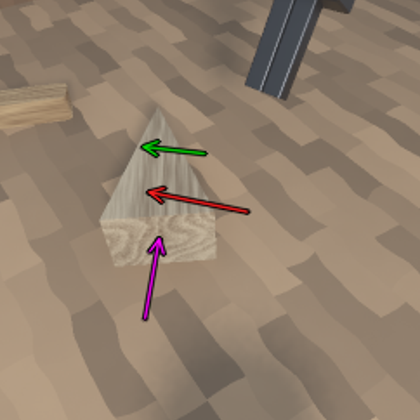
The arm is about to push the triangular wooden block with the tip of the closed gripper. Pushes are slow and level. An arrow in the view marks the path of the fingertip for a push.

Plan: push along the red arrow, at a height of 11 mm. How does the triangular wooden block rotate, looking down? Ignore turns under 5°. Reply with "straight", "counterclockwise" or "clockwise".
counterclockwise
